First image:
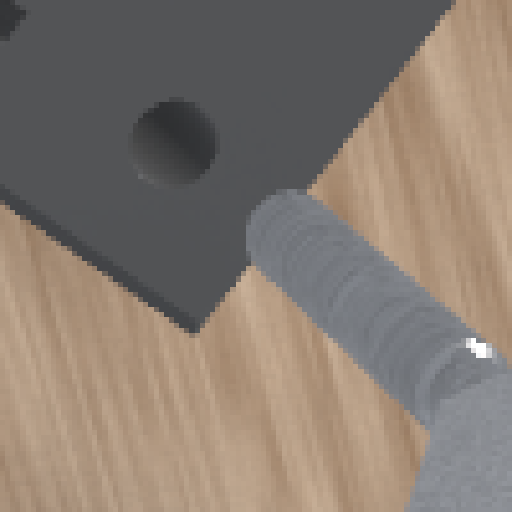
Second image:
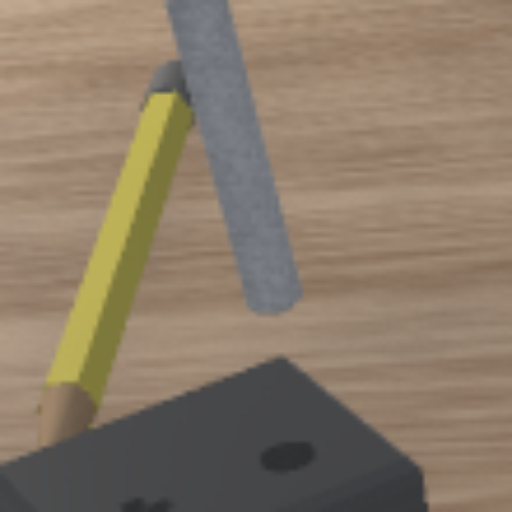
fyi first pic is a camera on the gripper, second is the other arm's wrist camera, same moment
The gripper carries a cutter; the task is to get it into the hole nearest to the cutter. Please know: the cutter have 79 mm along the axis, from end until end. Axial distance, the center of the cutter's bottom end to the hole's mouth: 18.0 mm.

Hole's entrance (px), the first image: (173, 144)
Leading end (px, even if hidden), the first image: (286, 232)
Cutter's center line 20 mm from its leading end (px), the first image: (382, 318)
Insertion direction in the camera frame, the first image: [-0.42, -0.40, 0.82]
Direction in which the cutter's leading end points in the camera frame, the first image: [-0.39, -0.35, 0.85]
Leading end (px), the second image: (276, 303)
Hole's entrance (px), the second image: (287, 456)
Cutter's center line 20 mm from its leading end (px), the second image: (231, 133)
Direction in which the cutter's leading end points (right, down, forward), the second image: [0.21, 0.74, 0.63]
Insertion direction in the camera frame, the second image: [0.15, 0.76, 0.63]
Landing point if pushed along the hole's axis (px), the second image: (303, 446)
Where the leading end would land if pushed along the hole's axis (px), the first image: (205, 153)

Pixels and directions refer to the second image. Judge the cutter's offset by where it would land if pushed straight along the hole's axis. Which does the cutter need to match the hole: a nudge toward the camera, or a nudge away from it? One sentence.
It needs a nudge toward the camera.

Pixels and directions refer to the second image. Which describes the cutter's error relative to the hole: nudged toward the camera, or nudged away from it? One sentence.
It's nudged away from the camera.

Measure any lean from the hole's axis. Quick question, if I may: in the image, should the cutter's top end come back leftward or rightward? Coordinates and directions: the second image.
It should come back 4° rightward.

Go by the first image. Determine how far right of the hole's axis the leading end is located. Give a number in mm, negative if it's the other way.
+2.3
